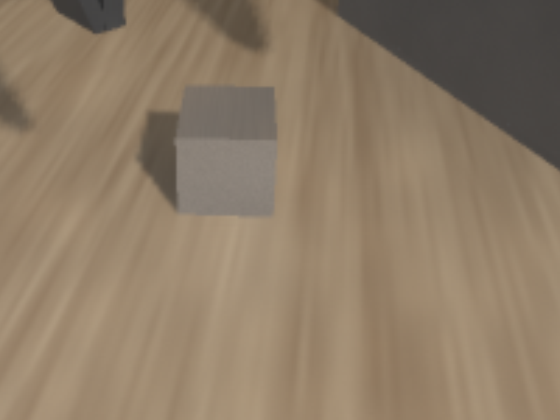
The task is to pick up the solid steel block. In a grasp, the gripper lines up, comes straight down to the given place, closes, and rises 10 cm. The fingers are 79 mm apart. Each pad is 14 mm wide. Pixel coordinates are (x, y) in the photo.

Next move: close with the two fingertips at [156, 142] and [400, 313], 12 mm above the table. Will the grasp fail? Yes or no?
Yes
